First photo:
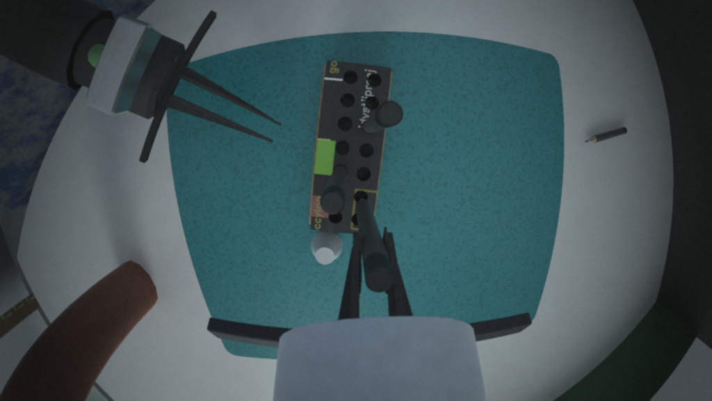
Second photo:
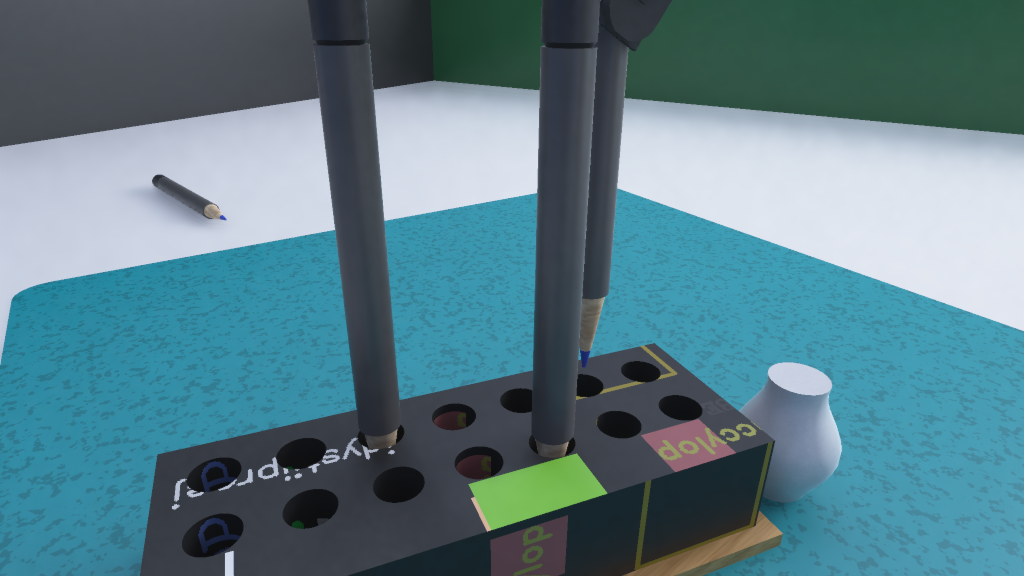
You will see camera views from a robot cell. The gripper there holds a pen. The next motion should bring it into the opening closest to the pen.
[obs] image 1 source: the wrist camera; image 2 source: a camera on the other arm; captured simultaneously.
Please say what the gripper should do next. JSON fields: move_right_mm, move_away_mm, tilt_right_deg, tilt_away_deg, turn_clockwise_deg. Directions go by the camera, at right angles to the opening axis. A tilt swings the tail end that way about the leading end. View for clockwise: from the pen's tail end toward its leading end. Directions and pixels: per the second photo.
{"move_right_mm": 0.1, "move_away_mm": -0.1, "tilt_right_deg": 0, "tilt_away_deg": 0, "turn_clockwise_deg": 0}
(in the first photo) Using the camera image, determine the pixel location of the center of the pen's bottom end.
(361, 198)
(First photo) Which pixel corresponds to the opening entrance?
(360, 197)
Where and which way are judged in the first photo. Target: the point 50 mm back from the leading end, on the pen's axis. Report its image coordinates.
(365, 216)
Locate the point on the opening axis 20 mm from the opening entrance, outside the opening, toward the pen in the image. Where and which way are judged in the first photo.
(362, 202)
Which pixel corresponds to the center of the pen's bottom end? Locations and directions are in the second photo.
(584, 366)
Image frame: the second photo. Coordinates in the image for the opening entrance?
(583, 385)
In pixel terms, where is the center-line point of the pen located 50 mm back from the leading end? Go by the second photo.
(594, 201)
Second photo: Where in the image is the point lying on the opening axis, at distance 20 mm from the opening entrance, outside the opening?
(587, 325)
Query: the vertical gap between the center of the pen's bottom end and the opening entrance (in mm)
6.4 mm
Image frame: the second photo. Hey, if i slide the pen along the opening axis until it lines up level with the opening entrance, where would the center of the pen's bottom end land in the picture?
(582, 385)
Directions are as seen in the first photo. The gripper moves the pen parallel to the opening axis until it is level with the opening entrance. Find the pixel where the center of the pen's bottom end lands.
(361, 197)
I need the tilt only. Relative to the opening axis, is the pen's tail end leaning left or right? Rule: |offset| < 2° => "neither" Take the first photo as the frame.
neither
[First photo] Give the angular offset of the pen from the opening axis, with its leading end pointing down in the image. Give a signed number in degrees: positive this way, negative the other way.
0
